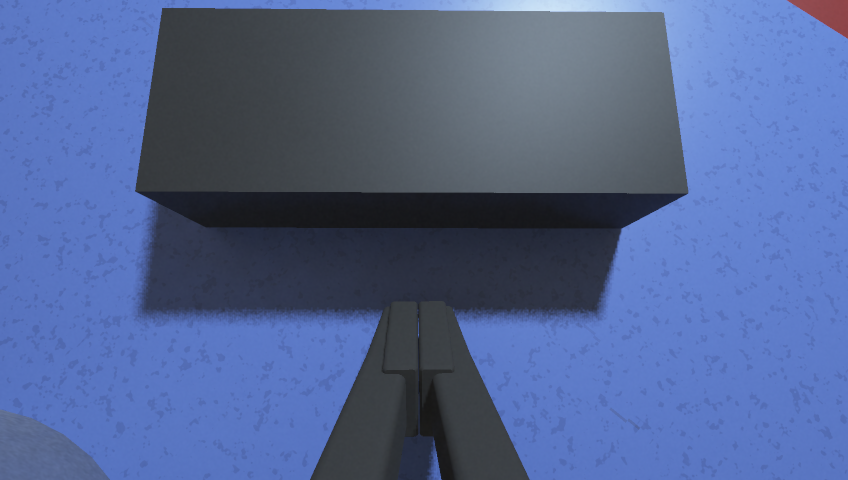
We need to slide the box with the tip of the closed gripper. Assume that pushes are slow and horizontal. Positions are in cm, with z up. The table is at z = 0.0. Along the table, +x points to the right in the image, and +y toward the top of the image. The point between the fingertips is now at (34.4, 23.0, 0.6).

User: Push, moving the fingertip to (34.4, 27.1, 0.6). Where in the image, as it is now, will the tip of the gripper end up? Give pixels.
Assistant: (416, 168)

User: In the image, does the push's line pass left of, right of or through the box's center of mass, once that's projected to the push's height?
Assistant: Through it

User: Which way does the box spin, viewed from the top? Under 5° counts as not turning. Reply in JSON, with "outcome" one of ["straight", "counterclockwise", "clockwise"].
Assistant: {"outcome": "straight"}
